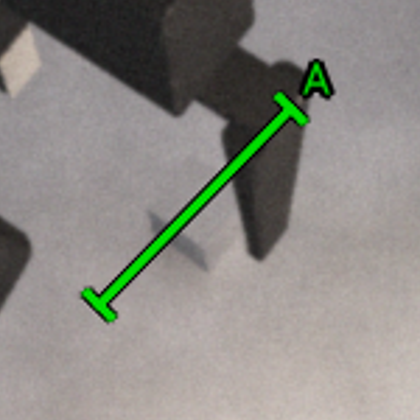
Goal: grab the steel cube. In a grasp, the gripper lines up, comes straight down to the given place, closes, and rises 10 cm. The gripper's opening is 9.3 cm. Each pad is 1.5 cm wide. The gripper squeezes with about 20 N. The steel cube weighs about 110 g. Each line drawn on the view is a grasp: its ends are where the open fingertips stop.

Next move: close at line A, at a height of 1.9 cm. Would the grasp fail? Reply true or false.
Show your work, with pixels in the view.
Open fingertips: (98, 304) and (290, 108)
Way in: clear.
The fingers overlap it by 0.5 cm from their tips.
Width at the pads: 2.5 cm
Once gripped, the pads press on it head-on.
Weight: about 110 g
Center of mass: (200, 213), 0.1 cm horizontally from the middle of where it's gripped
The pads can hold that.
Answer: false
